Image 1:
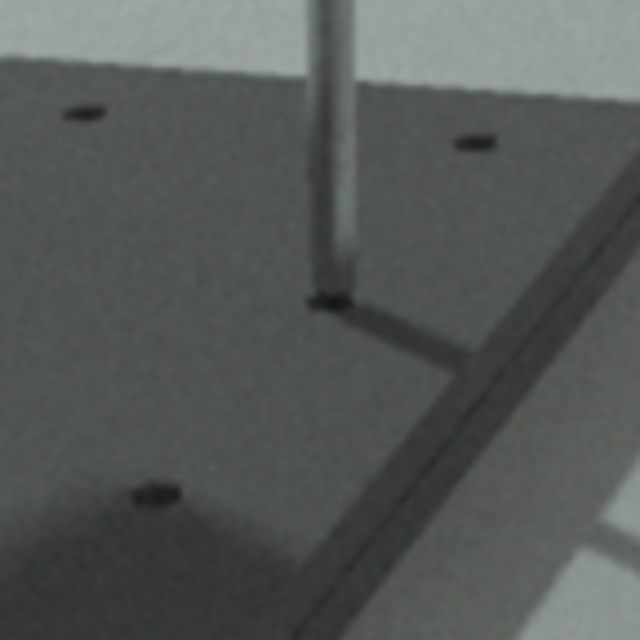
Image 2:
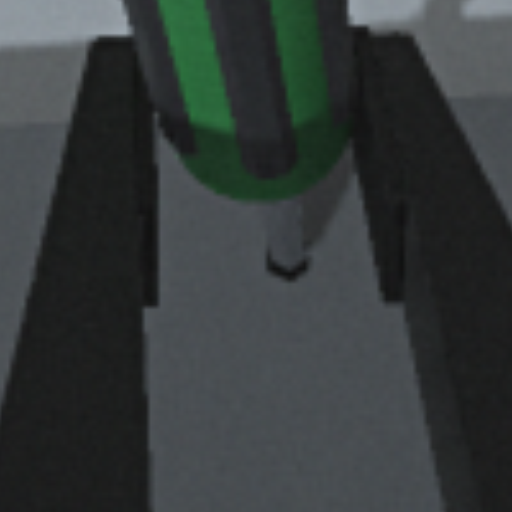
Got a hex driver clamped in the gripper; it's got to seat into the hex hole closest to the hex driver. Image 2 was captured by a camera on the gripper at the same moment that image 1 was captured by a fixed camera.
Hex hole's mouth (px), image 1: (332, 301)
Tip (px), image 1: (332, 287)
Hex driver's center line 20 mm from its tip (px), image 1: (330, 65)
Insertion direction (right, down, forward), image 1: [0.04, 0.96, 0.28]
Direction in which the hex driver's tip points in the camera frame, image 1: [0.00, 0.97, 0.25]
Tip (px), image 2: (288, 250)
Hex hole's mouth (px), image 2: (288, 256)
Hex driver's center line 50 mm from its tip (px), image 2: (241, 25)
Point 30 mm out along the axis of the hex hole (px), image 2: (277, 141)
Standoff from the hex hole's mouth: 1.4 mm
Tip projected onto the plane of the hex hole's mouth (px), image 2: (289, 255)
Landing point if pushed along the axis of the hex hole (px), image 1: (333, 302)

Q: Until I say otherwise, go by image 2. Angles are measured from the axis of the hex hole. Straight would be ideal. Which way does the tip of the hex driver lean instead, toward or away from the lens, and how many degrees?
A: Toward the lens, 2°

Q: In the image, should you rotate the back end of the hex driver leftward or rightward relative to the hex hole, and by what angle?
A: Rightward, 2°

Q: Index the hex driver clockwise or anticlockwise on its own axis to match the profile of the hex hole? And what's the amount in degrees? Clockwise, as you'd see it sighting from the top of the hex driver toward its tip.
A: Hard to tell from this view: probably between 7° clockwise and 23° anticlockwise. I'd look again from closer, or from another side.
